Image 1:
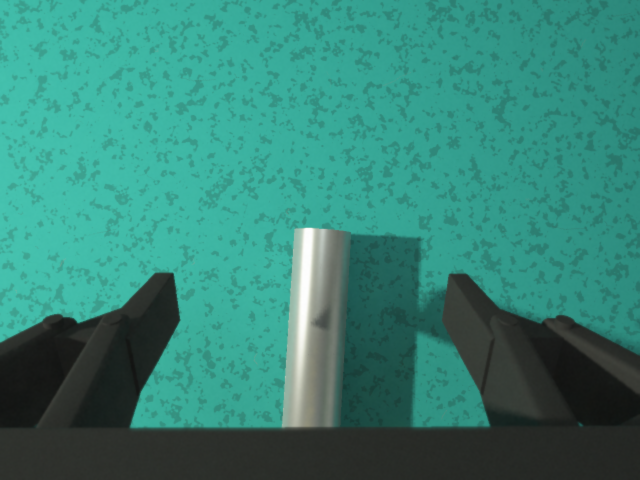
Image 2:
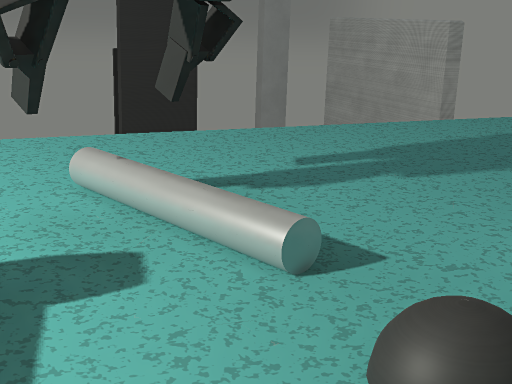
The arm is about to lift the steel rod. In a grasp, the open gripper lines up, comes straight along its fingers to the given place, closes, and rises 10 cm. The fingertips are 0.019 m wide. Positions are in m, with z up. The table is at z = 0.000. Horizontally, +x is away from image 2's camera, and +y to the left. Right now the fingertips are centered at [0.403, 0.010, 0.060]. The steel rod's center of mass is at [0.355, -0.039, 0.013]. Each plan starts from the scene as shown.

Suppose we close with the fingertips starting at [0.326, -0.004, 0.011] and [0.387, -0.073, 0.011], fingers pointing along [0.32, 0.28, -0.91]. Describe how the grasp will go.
It's held firmly, and lifts cleanly.

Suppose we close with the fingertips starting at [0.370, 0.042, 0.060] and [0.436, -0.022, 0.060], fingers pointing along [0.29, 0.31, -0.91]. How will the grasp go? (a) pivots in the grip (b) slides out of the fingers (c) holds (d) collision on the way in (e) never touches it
e

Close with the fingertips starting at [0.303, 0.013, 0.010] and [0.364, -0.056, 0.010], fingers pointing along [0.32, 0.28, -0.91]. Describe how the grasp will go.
It's held firmly, and lifts cleanly.
